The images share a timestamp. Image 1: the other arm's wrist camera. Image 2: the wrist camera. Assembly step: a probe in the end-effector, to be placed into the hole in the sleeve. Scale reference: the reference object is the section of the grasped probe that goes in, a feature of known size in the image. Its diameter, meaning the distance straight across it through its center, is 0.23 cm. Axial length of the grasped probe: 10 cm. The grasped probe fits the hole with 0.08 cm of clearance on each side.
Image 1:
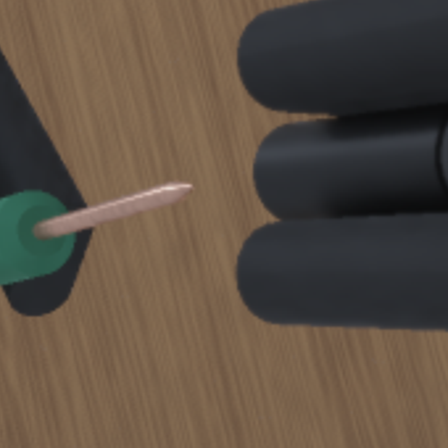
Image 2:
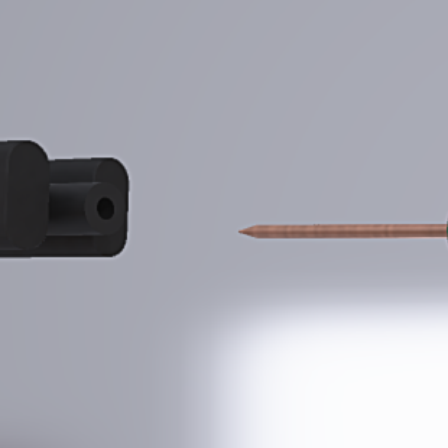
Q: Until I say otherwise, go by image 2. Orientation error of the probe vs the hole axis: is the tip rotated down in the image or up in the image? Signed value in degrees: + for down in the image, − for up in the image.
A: -1

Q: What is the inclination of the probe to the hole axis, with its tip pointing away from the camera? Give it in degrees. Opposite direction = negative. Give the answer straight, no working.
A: -6

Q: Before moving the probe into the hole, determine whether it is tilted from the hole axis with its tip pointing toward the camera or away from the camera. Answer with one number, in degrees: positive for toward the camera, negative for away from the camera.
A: 6

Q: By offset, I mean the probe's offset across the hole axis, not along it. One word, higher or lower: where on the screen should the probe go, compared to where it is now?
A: higher

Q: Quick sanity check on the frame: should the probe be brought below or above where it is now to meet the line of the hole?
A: Above
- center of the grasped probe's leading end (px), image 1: (192, 186)
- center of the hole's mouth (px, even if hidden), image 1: (297, 173)
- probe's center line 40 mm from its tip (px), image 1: (33, 233)
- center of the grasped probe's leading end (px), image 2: (239, 231)
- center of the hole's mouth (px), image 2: (105, 208)
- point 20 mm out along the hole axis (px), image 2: (202, 206)
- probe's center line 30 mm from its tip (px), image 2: (409, 231)
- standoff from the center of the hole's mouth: 27.5 mm
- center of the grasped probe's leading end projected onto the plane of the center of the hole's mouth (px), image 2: (104, 233)
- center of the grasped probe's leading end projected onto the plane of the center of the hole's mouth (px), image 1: (338, 174)
